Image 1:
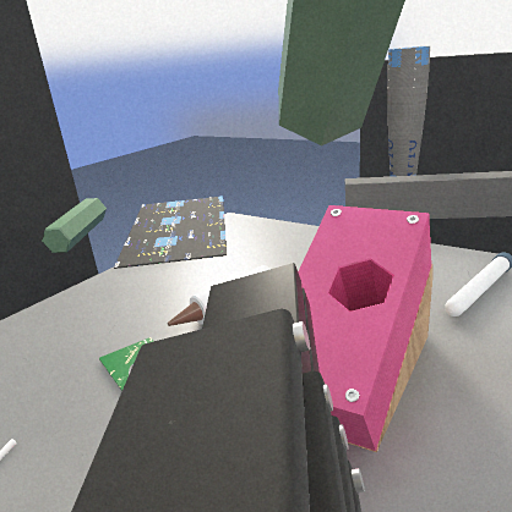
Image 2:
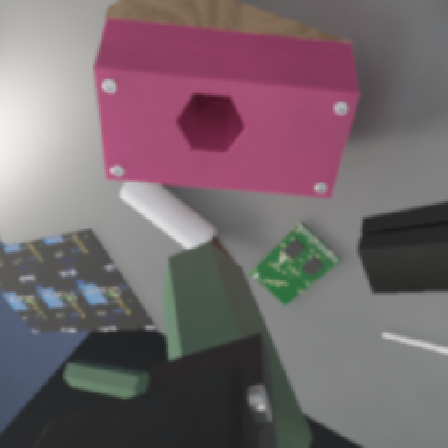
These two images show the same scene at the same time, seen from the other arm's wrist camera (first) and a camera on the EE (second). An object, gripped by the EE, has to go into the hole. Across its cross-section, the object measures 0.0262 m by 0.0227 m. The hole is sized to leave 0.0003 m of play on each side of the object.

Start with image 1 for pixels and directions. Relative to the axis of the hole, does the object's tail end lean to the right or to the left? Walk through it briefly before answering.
Tip at [318, 111]
20 mm back along its center line: [331, 51]
If it were straight, that would be at [301, 41]
The difference has a component of 26.2 px to the right
At about 4.17 px/mm, that's 26.2 / 4.17 = 6.3 mm
Its tail end leans asin(6.3 / 20) = 18° that way, so its tip points to the left
Answer: right
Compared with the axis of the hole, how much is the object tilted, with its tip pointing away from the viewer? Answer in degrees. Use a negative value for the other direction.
18
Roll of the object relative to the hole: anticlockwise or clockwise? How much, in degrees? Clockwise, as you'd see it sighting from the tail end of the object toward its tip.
anticlockwise, 23 deg
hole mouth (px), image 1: [360, 284]
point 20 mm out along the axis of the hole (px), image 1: [352, 252]
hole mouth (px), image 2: [211, 125]
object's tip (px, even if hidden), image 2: [201, 280]
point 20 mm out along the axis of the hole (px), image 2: [209, 157]
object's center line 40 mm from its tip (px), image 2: [216, 340]
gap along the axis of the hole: 81.4 mm
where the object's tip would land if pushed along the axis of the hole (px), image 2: [211, 125]
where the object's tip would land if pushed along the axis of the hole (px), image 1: [360, 284]
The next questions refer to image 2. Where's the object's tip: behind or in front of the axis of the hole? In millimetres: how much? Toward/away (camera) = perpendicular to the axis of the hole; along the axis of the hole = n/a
0.0 mm
